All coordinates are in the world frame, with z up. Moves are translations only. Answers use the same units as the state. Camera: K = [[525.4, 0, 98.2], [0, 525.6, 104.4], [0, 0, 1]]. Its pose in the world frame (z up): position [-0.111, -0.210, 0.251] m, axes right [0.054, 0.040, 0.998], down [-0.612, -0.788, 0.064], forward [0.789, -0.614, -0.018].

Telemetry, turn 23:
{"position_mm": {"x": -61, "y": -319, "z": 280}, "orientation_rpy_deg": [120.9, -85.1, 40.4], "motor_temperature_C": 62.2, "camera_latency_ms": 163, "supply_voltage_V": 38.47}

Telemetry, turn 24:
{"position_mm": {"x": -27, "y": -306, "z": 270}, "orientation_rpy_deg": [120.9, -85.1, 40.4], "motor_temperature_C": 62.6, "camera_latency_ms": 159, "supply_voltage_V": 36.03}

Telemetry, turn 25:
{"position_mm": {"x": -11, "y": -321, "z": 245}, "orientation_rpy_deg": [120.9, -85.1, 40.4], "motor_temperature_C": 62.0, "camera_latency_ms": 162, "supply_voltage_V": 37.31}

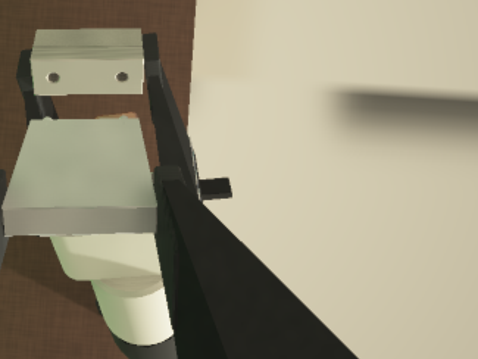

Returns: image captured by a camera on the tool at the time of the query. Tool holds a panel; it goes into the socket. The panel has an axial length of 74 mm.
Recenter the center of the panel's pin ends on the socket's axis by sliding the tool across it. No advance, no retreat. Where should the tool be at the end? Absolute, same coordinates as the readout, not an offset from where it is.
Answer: {"x": -11, "y": -321, "z": 245}
